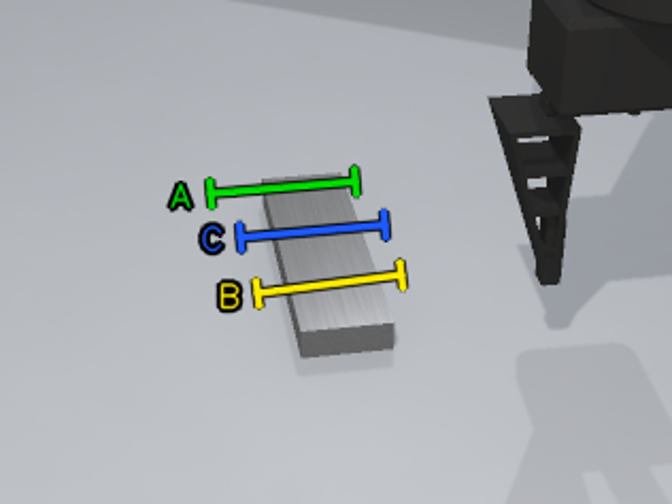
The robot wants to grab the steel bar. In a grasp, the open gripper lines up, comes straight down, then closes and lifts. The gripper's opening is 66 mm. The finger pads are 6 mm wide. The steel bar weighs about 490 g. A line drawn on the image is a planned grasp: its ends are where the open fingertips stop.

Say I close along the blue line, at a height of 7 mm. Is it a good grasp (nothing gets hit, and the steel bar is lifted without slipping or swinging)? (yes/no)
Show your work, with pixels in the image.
Open fingertips: [240, 237] and [384, 224]
Way in: clear.
The fingers overlap it by 6 mm from their tips.
Width at the pads: 37 mm
Once gripped, the pads press on it head-on.
Weight: about 490 g
Center of mass: [322, 257], 22 mm horizontally from the middle of where it's gripped
The pads can hold that.
Answer: yes
